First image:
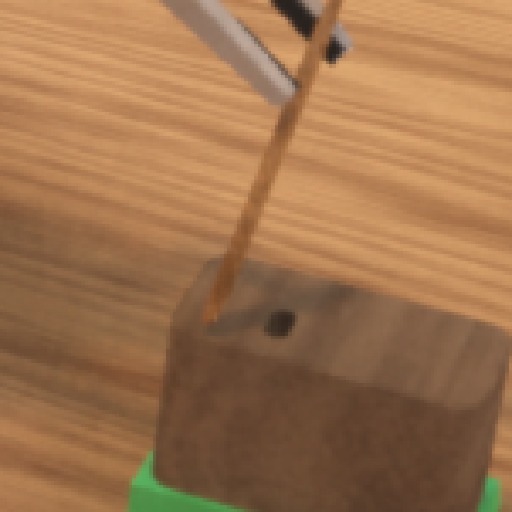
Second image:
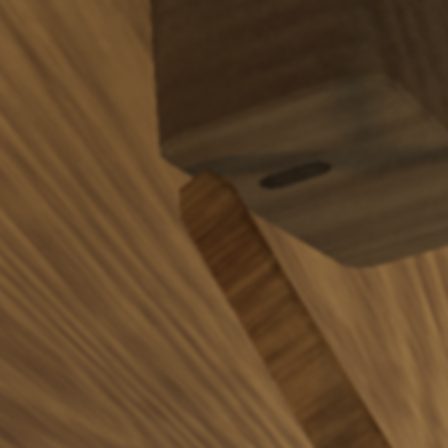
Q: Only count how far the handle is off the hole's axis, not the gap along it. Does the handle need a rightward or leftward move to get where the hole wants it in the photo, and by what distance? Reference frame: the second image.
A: Rightward, 15 mm

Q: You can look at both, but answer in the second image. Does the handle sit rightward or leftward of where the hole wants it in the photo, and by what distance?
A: Leftward, 15 mm

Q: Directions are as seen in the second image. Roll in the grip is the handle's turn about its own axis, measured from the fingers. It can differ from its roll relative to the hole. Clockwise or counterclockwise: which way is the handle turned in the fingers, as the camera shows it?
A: counterclockwise

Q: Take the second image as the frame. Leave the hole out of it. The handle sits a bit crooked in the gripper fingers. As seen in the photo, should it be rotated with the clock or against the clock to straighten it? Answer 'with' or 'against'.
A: with

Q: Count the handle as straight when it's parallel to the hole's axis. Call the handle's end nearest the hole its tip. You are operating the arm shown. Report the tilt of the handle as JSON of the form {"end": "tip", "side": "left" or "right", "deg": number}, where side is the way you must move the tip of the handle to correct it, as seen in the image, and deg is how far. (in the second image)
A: {"end": "tip", "side": "right", "deg": 22}

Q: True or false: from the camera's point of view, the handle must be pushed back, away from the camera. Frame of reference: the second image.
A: True

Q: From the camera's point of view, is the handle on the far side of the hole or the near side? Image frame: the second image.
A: The near side

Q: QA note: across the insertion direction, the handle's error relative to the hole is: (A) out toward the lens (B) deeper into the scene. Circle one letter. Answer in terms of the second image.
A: A
